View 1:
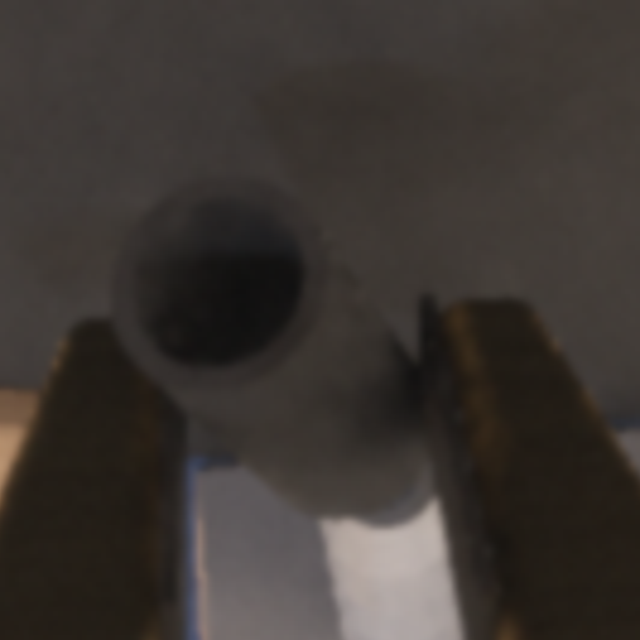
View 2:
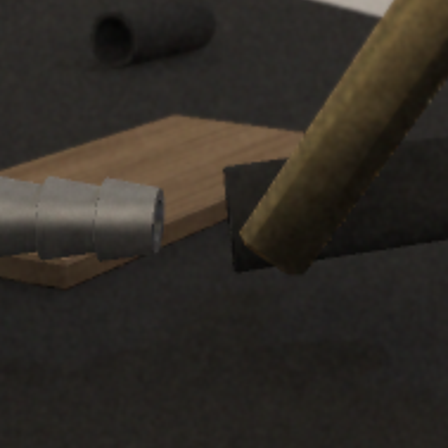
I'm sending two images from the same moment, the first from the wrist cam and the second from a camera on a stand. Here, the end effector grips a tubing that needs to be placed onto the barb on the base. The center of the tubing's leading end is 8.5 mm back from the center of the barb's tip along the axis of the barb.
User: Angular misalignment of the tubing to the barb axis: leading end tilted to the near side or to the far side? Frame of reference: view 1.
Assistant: Far side
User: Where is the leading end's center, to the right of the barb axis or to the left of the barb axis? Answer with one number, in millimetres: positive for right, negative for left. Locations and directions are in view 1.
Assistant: -2.3
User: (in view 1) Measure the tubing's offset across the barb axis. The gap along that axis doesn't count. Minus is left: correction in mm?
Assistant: 2.3 mm
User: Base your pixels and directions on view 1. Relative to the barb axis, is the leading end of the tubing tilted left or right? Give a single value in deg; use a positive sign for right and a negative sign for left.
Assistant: 11.5
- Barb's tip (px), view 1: (383, 477)
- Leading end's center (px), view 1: (343, 426)
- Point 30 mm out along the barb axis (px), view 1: (356, 283)
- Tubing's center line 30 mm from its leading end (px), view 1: (217, 282)
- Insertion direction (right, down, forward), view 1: [0.12, 0.59, 0.80]
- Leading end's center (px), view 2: (228, 219)
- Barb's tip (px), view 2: (158, 220)
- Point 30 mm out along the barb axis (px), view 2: (393, 225)
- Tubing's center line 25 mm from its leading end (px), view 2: (419, 191)
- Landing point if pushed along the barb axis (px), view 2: (161, 218)
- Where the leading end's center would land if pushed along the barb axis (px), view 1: (351, 475)
